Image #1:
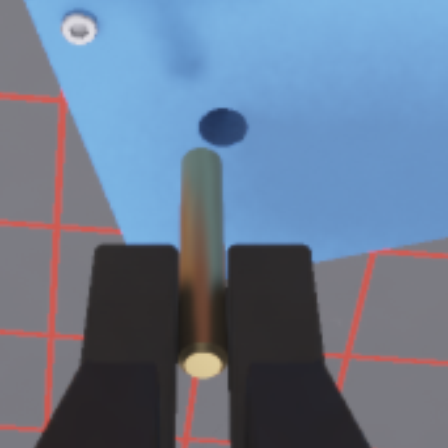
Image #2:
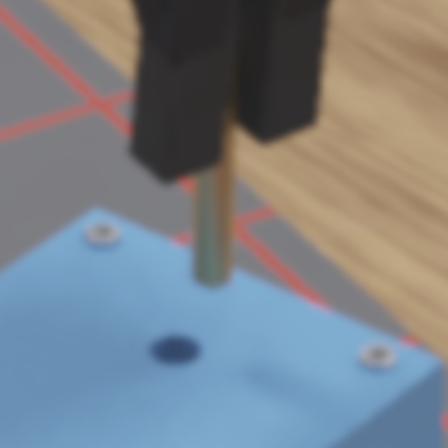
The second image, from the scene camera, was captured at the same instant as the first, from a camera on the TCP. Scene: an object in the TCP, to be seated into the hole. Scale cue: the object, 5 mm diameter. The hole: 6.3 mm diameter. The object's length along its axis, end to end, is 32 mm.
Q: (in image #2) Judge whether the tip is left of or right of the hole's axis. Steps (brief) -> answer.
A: Tip at x=212, y=281, hole at x=175, y=349
Gap along the axis ≈ 10.5 mm
Pushed straight in, it lands at x=213, y=356
Its miss has a component of 37.6 px right
Scale that way ≈ 8.48 px/mm
Offset = 37.6 / 8.48 = 4.4 mm
Answer: Right
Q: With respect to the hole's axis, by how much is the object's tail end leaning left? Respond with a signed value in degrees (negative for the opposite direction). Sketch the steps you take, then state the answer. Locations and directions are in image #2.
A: Tip at x=212, y=281
10 mm back along its center line: x=213, y=210
If it were straight, that would be at x=211, y=208
The difference has a component of 2.0 px right
At about 8.61 px/mm, that's 2.0 / 8.61 = 0.2 mm
Its tail end leans asin(0.2 / 10) = 1° that way, so its tip points left
Answer: -1
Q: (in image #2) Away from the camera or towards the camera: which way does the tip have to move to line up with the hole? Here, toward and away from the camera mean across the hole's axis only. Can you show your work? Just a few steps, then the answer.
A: Image #2: tip at x=212, y=281, hole at x=175, y=349
Image #1: tip at x=201, y=160, hole at x=222, y=128
Let g be the gap along the axis, d the offset away from image #2's camera, and s the offset to the right in image #2
s ≈ 4.4 mm
In image #2 it looks 7.9 mm out along the axis: 0.83 g + 0.56 d = 7.9
In image #1 it looks -2.7 mm across the axis (right is positive): -0.61 d - 0.8 s = -2.7
Solving: g = 10.4 mm, d = -1.3 mm
Answer: Away
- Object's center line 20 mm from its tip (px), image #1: x=202, y=278
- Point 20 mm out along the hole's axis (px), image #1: x=225, y=239
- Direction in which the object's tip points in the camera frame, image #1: [-0.01, -0.53, 0.85]
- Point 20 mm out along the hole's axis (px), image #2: x=173, y=205
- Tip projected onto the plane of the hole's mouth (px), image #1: x=201, y=105
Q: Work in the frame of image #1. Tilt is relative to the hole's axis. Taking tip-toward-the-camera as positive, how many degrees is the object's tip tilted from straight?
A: -3 degrees
